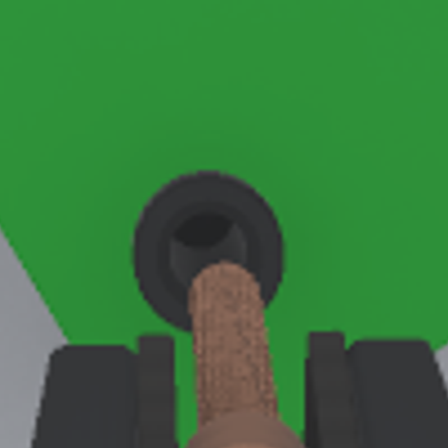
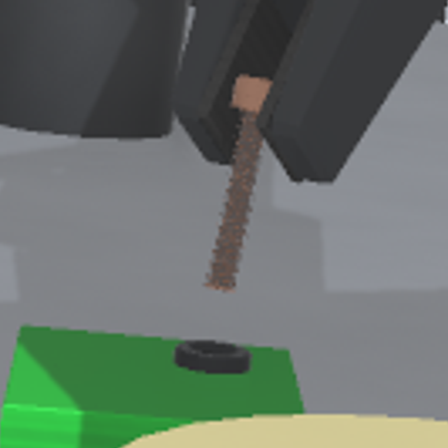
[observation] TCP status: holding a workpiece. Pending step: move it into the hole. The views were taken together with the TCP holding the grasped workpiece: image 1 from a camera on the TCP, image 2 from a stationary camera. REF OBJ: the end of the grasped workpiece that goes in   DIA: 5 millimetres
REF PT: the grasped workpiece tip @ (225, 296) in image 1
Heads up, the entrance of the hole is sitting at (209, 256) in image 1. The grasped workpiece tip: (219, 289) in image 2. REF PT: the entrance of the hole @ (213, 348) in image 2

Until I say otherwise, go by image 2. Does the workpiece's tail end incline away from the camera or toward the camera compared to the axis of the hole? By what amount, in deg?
away, 8 degrees

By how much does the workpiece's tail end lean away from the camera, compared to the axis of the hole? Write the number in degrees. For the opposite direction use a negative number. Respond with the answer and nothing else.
+8

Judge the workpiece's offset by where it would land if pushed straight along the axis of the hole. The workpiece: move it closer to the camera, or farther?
Closer

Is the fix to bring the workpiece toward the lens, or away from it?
Toward the lens, 1.3 mm.

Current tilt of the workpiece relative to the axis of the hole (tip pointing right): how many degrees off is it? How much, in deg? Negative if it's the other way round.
-5

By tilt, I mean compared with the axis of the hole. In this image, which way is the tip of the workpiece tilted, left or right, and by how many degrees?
Left, 5 degrees
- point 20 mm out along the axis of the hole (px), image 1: (221, 317)
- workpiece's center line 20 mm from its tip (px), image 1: (239, 427)
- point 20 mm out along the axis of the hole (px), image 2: (229, 213)
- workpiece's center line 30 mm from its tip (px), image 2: (261, 87)
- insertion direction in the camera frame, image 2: [-0.12, 0.99, 0.04]
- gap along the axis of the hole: 8.5 mm
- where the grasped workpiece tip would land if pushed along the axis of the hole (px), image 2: (213, 346)
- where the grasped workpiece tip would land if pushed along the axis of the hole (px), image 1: (219, 271)
